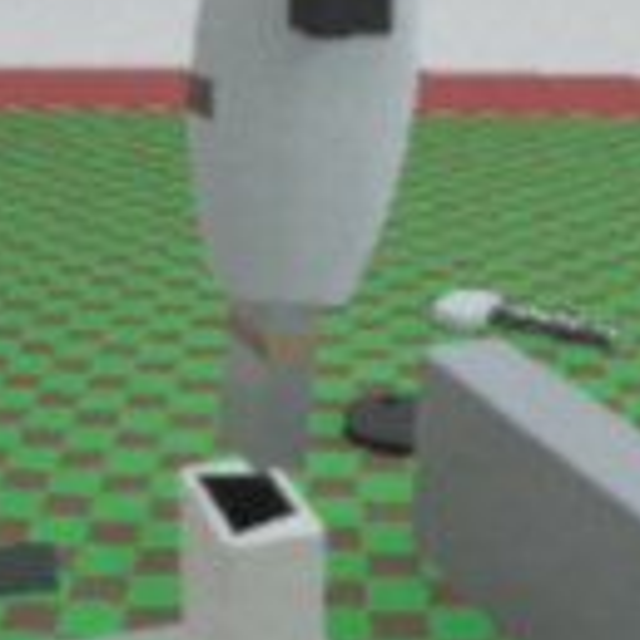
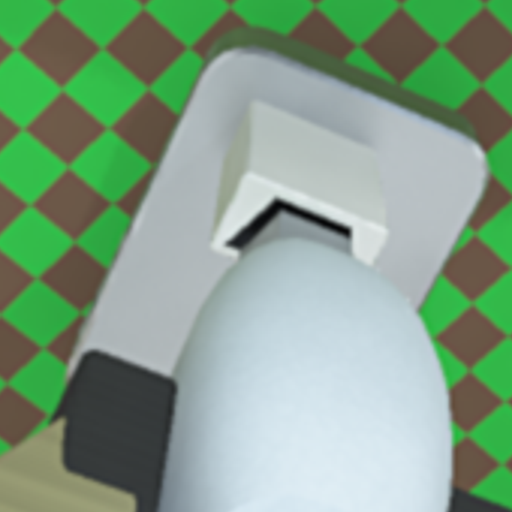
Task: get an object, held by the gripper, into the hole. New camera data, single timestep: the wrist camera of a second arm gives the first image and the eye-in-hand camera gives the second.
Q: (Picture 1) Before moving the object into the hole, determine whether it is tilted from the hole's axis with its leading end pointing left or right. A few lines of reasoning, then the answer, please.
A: Leading end at (263, 452)
50 mm back along its center line: (304, 58)
If it were straight, that would be at (264, 61)
The difference has a component of 40.5 px right
At about 8.49 px/mm, that's 40.5 / 8.49 = 4.8 mm
Its rear end leans asin(4.8 / 50) = 6° that way, so its leading end points left
Answer: Left
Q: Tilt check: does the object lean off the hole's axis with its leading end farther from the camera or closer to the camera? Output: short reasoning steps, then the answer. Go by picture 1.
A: If it were straight, the object would be seen about 64° from end-on
It's seen about 71° from end-on
Its rear end leans 71 - 64 = 7° farther from the camera, so its leading end points closer to the camera
Answer: Closer
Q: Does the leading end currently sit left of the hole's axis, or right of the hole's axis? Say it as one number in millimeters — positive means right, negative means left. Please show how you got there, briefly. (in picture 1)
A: Leading end at (263, 452), hole at (248, 498)
Gap along the axis ≈ 6.2 mm
Pushed straight in, it lands at (263, 495)
Its miss has a component of 14.5 px right
Scale that way ≈ 7.84 px/mm
Offset = 14.5 / 7.84 = 1.8 mm
Answer: 1.8
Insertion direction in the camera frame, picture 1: [-0.02, 0.96, 0.27]
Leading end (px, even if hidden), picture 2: (305, 249)
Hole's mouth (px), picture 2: (300, 241)
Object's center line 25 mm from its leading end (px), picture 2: (303, 319)
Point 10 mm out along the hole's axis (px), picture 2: (300, 275)
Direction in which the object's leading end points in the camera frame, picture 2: [-0.06, -0.19, 0.98]
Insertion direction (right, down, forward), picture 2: [-0.07, -0.33, 0.94]
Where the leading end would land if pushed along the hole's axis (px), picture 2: (305, 229)
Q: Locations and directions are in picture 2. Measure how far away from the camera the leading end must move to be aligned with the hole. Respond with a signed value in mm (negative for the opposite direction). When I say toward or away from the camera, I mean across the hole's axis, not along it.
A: 1.9
